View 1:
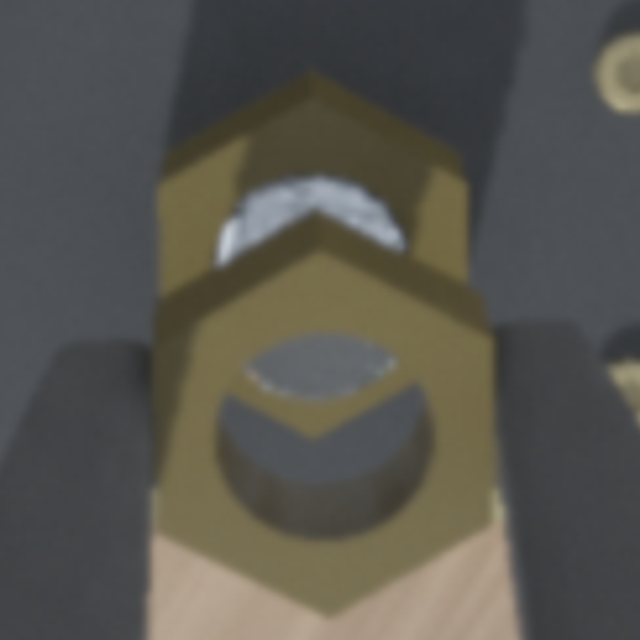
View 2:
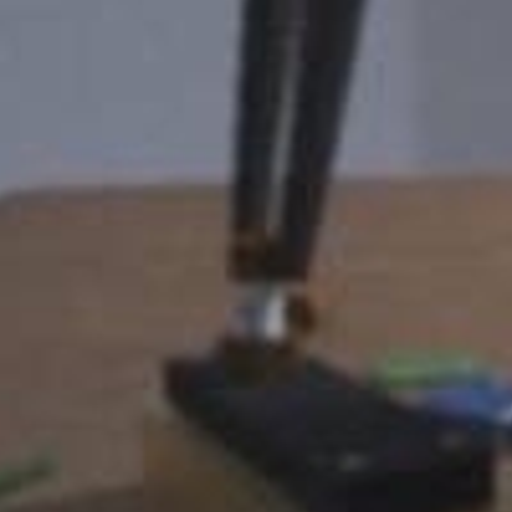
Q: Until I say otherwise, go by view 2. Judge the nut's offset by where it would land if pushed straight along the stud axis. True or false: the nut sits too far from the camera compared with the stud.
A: True
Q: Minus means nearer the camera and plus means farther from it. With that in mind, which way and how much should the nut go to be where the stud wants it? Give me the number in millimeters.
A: -1.4 mm
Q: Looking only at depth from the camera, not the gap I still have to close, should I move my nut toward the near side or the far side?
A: Toward the near side.
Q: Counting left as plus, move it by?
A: 2.8 mm
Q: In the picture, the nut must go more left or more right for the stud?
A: More left
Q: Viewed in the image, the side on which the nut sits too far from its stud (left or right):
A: Right
